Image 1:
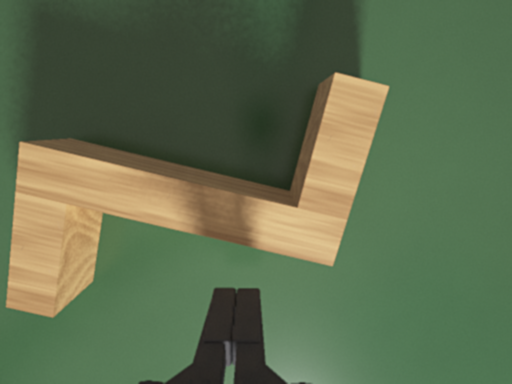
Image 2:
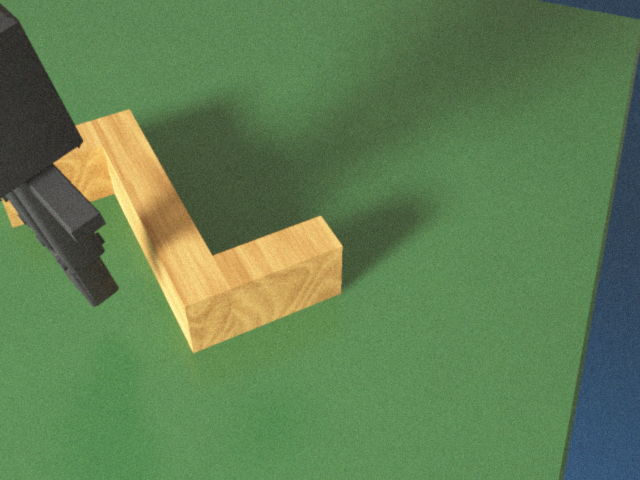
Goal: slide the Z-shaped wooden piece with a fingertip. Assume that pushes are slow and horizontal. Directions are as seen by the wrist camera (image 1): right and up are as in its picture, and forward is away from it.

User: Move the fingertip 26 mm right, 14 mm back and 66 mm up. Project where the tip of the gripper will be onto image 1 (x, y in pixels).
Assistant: (303, 138)

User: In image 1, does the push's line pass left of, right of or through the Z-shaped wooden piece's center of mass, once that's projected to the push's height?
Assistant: Right of it

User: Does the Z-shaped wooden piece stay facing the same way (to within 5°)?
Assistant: No.
